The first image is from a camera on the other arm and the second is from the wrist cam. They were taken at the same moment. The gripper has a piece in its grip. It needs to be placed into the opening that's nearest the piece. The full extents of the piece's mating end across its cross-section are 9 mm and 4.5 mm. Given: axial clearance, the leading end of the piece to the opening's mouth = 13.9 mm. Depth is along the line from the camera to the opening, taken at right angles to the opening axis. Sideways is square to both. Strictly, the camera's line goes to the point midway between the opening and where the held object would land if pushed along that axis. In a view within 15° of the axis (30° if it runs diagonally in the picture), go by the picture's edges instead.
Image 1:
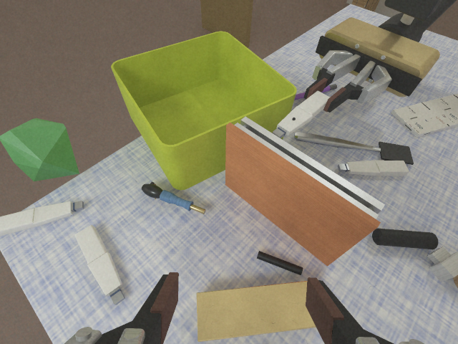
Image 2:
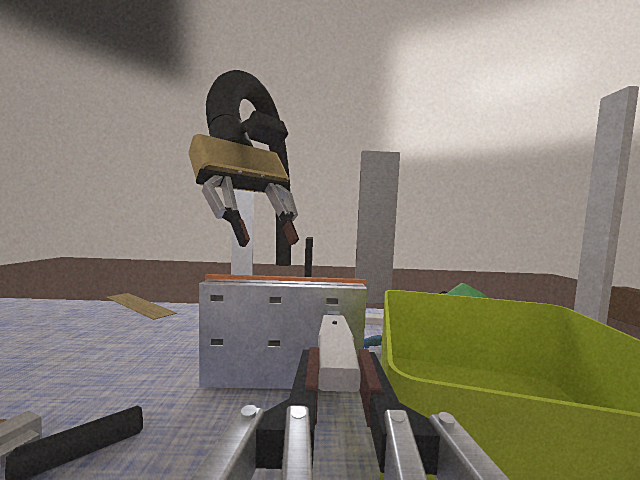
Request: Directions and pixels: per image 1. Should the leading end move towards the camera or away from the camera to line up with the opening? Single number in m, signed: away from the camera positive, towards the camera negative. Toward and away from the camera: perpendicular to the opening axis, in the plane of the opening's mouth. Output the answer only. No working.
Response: -0.0045
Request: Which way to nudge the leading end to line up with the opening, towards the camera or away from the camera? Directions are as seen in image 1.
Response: Towards
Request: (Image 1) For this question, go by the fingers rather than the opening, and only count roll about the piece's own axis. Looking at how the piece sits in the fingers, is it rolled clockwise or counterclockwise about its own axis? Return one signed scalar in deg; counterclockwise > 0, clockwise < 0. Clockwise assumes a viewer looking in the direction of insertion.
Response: 0
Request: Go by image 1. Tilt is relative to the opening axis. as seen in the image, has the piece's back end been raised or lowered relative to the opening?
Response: it's been lowered.
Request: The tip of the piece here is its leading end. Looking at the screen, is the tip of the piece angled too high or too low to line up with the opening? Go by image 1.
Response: Too high
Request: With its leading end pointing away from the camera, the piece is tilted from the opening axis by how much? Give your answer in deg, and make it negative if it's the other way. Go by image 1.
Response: +1
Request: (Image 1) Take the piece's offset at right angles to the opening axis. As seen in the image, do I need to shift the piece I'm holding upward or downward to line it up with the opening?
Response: upward
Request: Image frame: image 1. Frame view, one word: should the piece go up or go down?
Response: up
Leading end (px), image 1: (275, 136)
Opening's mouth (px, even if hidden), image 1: (267, 140)
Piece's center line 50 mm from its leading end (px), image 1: (305, 112)
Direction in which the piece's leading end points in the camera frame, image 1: [-0.70, 0.57, -0.42]
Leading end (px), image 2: (333, 313)
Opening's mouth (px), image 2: (332, 301)
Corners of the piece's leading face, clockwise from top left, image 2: (327, 310), (338, 311), (338, 316), (327, 316)
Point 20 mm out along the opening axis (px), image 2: (334, 310)
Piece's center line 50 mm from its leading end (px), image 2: (336, 344)
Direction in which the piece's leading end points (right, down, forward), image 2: [0.00, -0.09, 1.00]
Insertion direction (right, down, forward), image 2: [-0.04, -0.09, 1.00]
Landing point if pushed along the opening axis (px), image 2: (331, 307)
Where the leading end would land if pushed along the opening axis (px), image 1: (266, 143)
